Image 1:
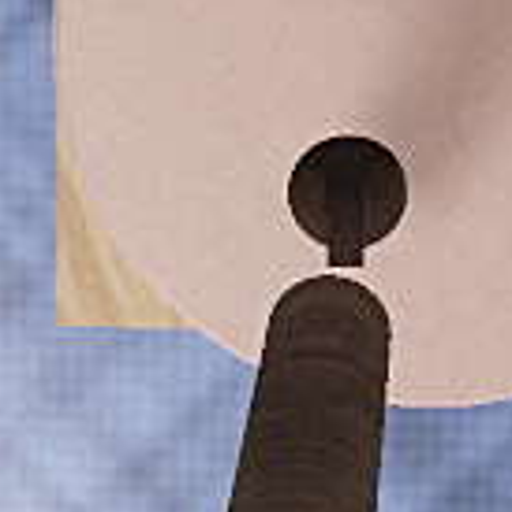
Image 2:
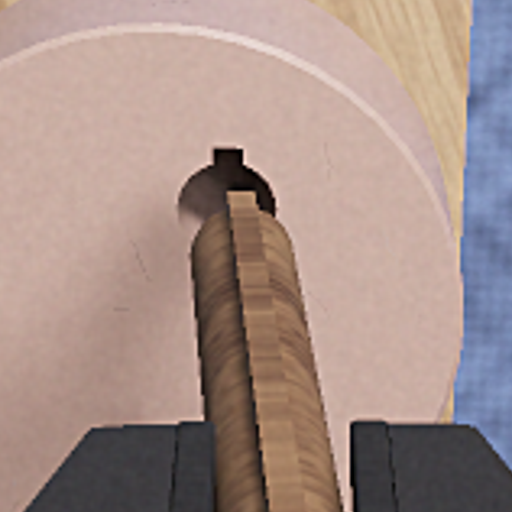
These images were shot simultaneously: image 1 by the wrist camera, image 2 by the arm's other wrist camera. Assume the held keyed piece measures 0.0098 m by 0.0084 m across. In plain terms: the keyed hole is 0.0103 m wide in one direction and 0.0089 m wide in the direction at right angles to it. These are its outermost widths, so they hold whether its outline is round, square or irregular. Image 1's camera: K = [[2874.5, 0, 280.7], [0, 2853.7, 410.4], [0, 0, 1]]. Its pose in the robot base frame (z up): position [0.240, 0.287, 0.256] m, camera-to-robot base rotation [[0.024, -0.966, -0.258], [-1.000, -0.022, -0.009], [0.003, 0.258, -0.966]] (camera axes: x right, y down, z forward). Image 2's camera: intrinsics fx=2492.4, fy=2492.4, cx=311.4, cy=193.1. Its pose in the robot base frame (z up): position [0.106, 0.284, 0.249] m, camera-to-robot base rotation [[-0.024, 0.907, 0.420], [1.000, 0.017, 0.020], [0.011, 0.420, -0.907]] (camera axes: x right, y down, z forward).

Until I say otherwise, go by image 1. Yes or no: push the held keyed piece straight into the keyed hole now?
No. Swing the held keyed piece's rear end 4 deg right, pivoting on its leading end. Shift the held keyed piece 2 mm right and 4 mm to the near side. Then push it straight in.
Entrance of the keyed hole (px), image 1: (347, 193)
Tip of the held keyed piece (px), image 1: (329, 332)
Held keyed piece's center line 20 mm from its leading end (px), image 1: (314, 435)
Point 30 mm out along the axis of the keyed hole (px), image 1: (358, 319)
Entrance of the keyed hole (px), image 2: (226, 209)
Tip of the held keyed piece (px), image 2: (241, 254)
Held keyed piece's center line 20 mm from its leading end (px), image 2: (255, 352)
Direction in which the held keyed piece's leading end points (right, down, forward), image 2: [-0.08, -0.34, 0.94]
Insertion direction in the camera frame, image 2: [-0.01, -0.34, 0.94]
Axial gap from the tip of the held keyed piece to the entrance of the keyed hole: 21 mm
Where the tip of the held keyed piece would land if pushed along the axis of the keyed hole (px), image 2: (245, 168)
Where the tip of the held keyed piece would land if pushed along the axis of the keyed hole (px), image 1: (324, 242)
